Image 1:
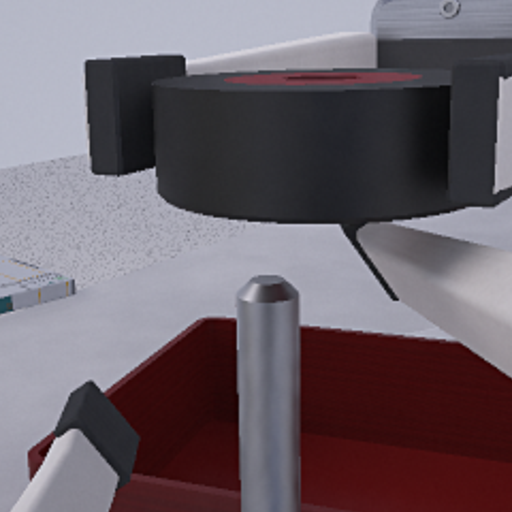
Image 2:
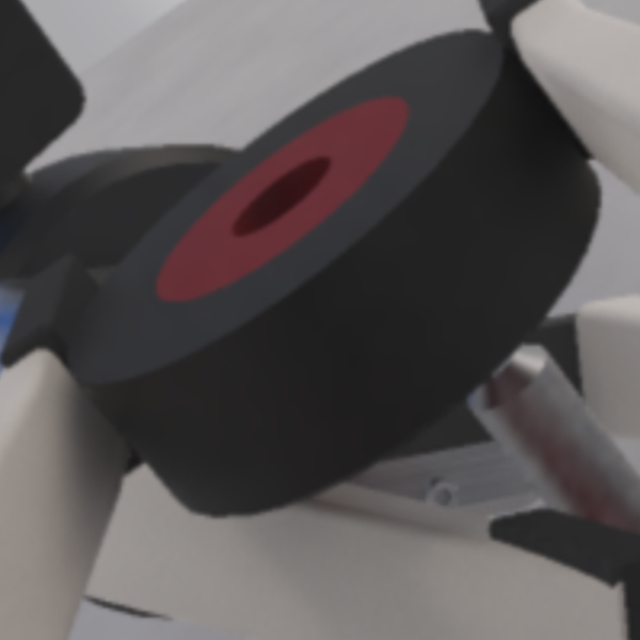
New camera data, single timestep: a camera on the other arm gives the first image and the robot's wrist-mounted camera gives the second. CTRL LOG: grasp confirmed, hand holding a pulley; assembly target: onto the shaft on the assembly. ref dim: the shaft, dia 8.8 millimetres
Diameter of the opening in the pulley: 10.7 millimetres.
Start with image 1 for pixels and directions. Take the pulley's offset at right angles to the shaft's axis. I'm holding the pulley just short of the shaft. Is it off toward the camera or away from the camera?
It's off away from the camera.
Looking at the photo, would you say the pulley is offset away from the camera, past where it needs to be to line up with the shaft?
Yes
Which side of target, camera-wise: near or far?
Far.
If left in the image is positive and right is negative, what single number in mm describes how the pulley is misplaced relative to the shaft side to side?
-8 mm
